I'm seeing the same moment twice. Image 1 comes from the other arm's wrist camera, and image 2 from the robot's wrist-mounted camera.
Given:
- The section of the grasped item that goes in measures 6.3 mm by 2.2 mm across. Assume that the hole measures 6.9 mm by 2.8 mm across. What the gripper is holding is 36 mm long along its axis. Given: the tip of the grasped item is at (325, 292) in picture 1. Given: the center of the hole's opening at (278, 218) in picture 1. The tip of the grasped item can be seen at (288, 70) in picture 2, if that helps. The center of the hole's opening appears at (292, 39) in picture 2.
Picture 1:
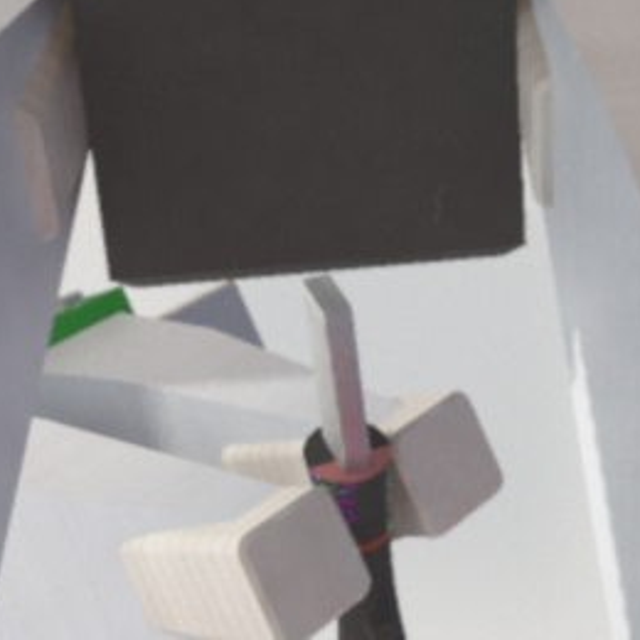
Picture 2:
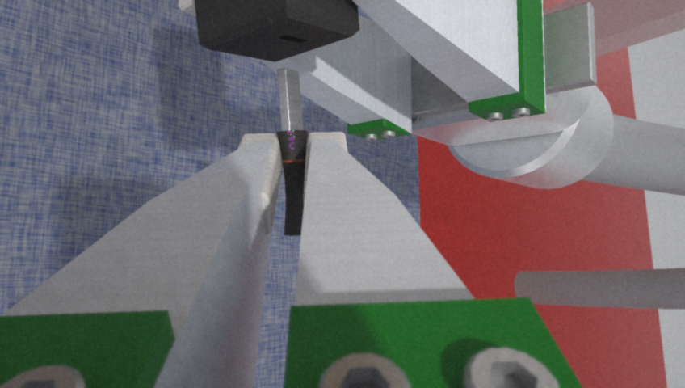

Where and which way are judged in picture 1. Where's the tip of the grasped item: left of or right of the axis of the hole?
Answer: Right
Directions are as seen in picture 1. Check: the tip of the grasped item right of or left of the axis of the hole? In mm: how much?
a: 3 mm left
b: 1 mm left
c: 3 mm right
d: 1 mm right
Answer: c
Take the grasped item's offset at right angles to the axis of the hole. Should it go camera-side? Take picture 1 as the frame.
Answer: No.
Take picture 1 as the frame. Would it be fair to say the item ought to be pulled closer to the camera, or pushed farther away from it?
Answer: pushed
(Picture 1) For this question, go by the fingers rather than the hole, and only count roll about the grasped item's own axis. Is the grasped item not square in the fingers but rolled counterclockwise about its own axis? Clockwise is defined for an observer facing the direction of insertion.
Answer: Yes
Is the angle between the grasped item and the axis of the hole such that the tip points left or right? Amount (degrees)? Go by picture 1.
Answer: Left, 2 deg
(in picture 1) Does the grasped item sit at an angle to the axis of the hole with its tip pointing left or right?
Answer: Left
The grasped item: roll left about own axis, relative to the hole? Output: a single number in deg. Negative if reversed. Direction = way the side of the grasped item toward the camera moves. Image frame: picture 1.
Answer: -16
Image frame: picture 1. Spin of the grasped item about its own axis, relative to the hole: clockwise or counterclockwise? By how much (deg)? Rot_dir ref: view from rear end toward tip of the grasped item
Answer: Clockwise, 16 deg
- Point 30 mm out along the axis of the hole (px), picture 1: (312, 564)
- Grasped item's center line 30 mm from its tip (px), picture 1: (370, 626)
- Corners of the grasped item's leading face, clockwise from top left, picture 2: (276, 68), (285, 67), (299, 72), (290, 73)
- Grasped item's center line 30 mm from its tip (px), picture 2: (297, 205)
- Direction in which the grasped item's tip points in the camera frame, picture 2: [-0.06, -1.00, -0.07]
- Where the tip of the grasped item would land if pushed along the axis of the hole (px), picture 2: (285, 44)
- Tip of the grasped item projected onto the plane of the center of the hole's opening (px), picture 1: (319, 219)
